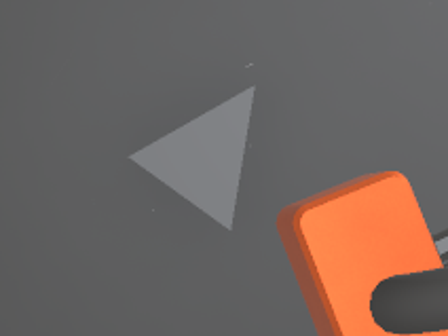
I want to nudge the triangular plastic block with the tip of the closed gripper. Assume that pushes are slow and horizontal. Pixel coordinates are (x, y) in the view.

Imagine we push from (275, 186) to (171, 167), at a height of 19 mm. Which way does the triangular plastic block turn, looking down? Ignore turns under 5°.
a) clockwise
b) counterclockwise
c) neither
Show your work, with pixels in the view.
In the view, it goes mostly left.
The center of mass is at (204, 156).
The push's line passes below the center of mass.
Pushing left, below the center of mass, turns it clockwise.
Answer: a
